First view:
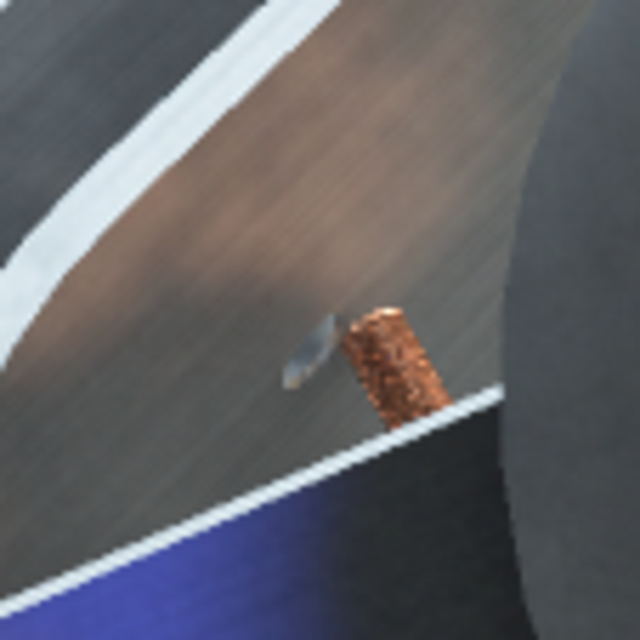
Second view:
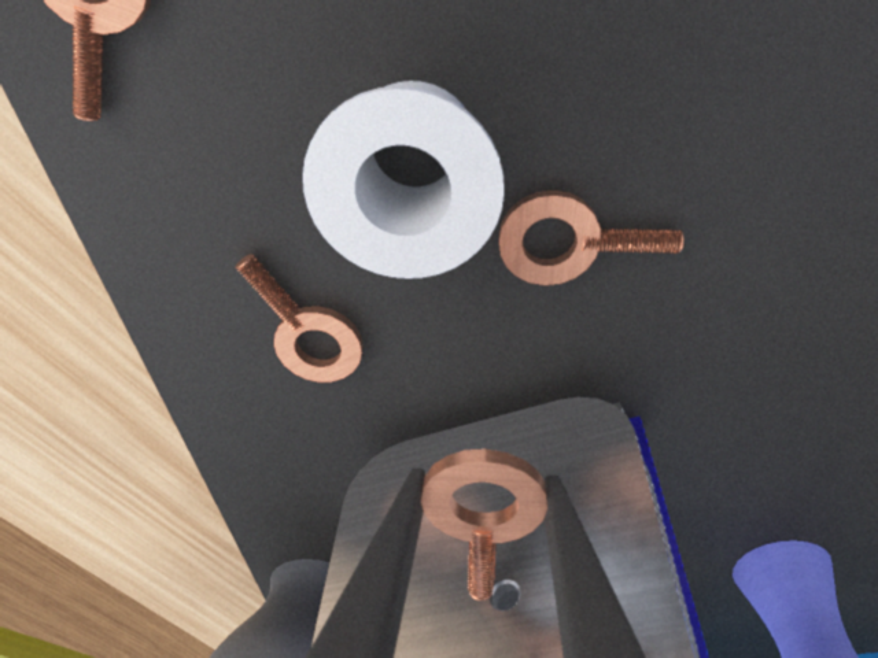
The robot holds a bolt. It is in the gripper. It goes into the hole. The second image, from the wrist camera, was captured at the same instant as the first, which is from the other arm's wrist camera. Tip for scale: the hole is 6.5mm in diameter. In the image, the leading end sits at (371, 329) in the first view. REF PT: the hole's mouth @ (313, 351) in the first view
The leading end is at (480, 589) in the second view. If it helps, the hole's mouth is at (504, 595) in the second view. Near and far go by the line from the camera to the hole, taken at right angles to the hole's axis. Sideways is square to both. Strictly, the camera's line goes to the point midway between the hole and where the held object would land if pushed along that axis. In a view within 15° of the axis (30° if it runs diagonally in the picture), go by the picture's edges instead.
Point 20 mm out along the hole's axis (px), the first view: (500, 499)
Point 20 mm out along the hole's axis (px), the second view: (473, 545)
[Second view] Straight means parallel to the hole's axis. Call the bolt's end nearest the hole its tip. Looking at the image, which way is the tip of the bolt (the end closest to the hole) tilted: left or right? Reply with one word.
left
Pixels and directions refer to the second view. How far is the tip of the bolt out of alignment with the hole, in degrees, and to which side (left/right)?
19 degrees, left
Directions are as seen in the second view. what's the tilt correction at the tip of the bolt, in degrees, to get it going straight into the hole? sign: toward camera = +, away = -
+11°
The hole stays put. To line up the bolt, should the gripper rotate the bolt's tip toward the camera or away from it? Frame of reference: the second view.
Rotate the tip 11° toward the camera.
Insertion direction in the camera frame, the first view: [-0.74, -0.60, 0.30]
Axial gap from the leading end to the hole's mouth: 1.7 mm
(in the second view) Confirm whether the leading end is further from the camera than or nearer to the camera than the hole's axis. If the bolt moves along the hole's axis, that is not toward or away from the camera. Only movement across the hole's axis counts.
Further
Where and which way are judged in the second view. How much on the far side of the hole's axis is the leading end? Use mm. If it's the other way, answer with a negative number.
3.8
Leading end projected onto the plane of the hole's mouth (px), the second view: (483, 593)
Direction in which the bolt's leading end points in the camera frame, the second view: [0.02, 0.81, 0.59]
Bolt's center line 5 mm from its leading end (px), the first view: (398, 377)
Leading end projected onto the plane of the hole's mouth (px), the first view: (356, 317)
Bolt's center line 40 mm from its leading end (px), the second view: (484, 474)
